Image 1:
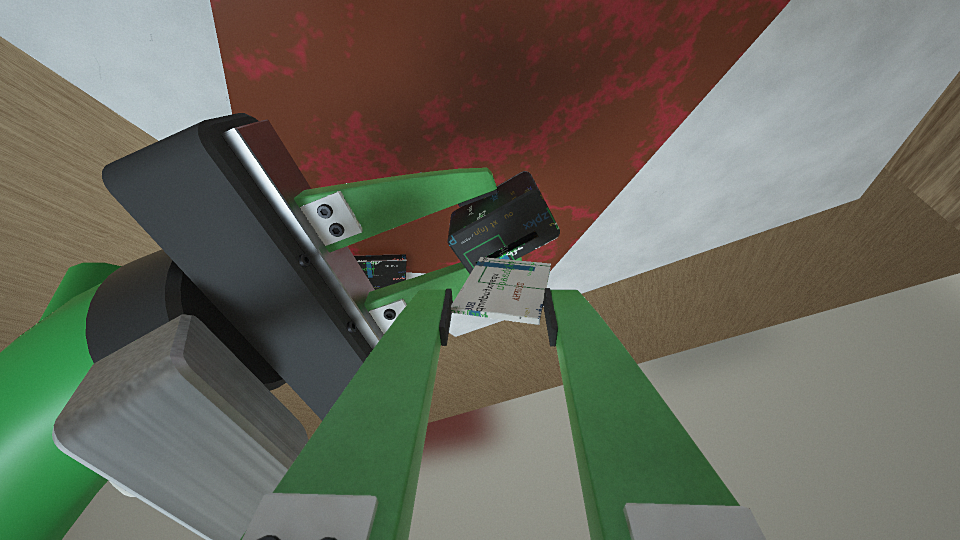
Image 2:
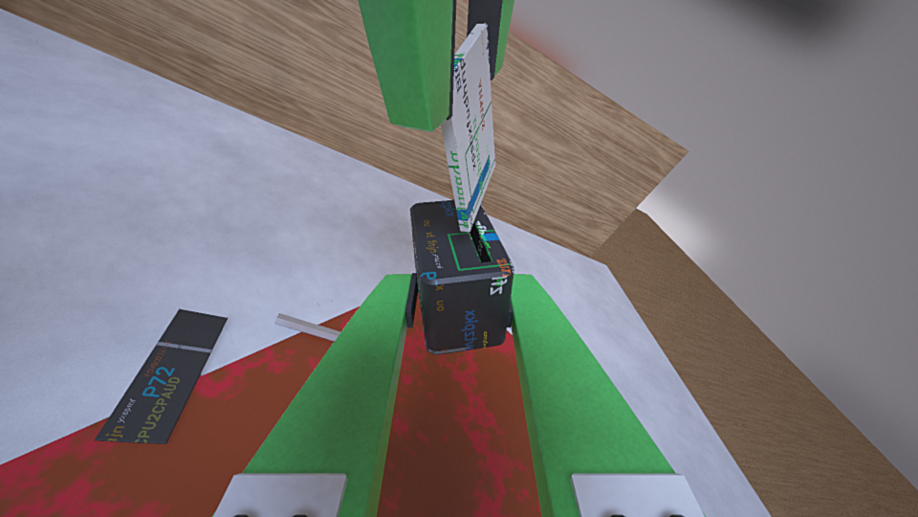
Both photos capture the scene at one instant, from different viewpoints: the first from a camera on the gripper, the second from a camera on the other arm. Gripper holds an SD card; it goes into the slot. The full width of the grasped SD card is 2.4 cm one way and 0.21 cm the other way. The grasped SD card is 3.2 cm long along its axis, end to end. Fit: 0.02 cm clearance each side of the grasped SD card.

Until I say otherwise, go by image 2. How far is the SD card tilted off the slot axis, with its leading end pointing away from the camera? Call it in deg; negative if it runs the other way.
15

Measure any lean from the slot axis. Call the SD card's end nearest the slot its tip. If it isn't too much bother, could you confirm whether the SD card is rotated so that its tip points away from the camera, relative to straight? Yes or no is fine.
Yes

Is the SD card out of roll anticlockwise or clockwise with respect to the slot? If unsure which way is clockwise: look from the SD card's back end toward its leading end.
clockwise

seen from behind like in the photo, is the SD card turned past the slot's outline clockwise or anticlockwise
clockwise

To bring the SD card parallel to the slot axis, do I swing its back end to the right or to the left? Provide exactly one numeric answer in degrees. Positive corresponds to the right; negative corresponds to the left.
7

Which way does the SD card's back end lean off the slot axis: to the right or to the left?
left

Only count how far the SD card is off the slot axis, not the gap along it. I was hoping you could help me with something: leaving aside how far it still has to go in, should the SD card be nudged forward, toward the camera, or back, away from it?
forward

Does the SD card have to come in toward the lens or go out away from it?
in
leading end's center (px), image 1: (514, 262)
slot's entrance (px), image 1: (506, 249)
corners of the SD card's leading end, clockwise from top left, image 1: (480, 256), (550, 263), (550, 268), (480, 262)
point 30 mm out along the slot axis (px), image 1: (515, 297)
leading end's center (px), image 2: (479, 196)
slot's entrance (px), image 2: (474, 233)
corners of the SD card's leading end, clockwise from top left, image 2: (487, 165), (495, 166), (469, 232), (460, 231)
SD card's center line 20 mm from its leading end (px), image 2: (470, 117)
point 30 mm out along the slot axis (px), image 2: (479, 105)
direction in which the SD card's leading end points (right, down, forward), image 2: [0.13, 0.63, 0.77]
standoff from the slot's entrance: 9 mm
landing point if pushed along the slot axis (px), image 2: (477, 229)
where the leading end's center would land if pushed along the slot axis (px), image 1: (512, 250)

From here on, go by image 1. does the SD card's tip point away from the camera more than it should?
yes

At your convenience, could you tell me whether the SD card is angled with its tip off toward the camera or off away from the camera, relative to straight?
Away
